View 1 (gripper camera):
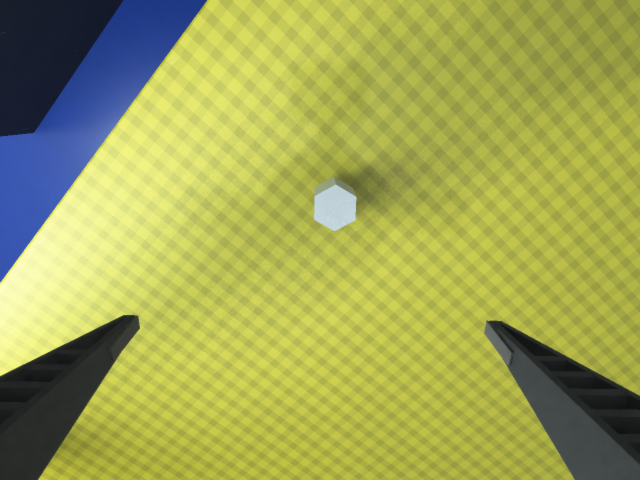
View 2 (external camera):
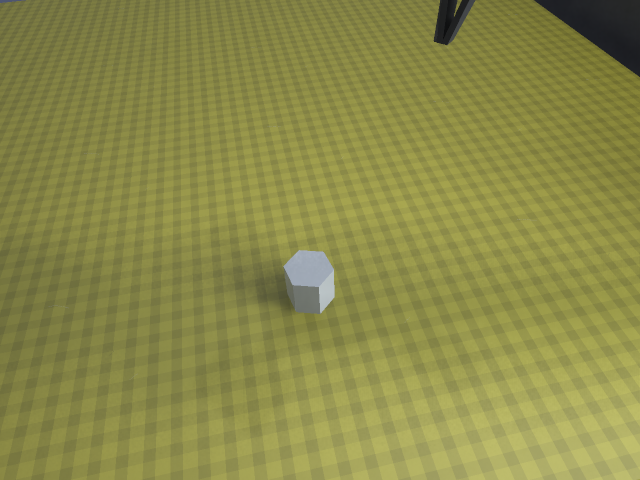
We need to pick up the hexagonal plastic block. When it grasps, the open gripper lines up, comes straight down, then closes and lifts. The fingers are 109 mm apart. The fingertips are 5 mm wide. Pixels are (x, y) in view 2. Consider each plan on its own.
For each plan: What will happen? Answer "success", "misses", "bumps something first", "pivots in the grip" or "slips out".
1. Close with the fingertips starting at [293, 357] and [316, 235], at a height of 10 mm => success
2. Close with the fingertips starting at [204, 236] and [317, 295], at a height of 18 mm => bumps something first
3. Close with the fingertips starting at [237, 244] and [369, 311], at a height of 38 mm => misses
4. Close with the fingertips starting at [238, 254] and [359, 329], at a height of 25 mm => slips out
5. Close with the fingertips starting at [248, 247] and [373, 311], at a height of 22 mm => success
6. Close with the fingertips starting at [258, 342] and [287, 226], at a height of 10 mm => misses
